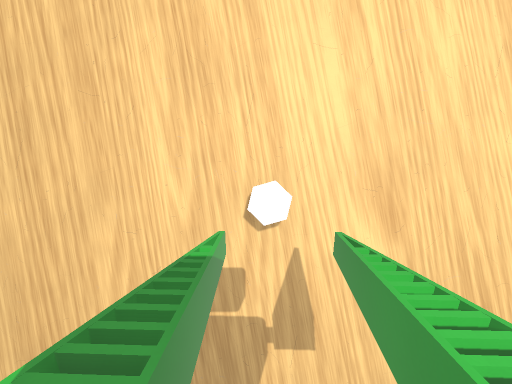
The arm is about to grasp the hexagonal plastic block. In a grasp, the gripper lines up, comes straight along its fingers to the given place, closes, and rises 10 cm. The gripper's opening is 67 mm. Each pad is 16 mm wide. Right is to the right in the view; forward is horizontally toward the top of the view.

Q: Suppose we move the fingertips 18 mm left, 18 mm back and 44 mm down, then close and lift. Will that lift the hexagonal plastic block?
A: No

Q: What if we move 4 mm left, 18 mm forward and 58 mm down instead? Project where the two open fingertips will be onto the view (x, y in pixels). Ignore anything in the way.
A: (233, 206) and (308, 207)

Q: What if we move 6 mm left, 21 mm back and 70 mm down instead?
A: (232, 247) and (302, 248)

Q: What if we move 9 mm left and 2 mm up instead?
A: (211, 242) and (320, 244)

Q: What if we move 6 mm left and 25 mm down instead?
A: (224, 234) and (314, 235)

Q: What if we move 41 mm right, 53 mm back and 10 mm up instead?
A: (293, 339) and (414, 342)

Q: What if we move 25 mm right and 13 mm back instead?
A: (265, 264) and (375, 265)

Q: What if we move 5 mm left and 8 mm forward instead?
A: (217, 230) and (325, 231)

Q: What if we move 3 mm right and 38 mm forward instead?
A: (230, 181) and (338, 181)
